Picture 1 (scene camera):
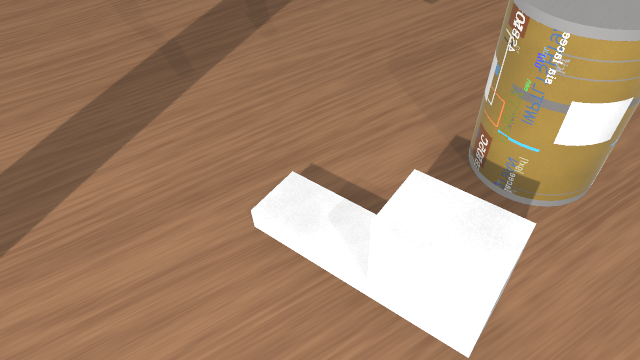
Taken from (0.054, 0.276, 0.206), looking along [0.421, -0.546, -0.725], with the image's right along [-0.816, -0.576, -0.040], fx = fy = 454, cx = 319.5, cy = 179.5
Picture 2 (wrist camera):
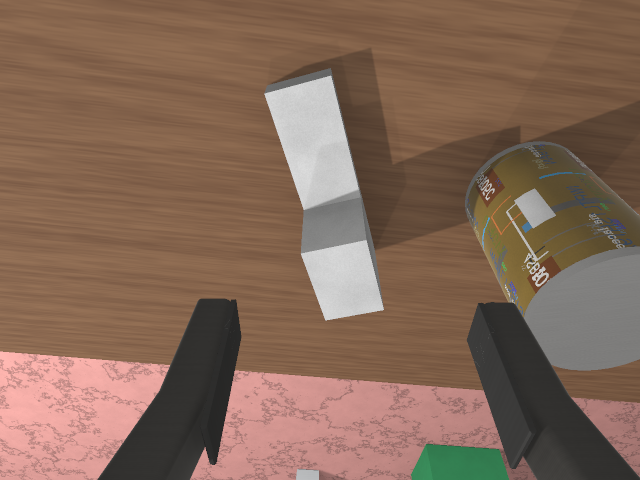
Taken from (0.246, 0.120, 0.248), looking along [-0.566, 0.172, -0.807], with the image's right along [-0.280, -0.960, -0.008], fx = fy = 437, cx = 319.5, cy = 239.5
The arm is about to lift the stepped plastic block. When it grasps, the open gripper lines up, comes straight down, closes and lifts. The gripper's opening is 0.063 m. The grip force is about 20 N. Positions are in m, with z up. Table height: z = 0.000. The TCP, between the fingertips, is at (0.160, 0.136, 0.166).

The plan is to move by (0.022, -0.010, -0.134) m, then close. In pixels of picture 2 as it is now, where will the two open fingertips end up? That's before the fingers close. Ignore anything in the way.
(283, 80) and (413, 82)

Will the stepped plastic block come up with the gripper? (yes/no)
no
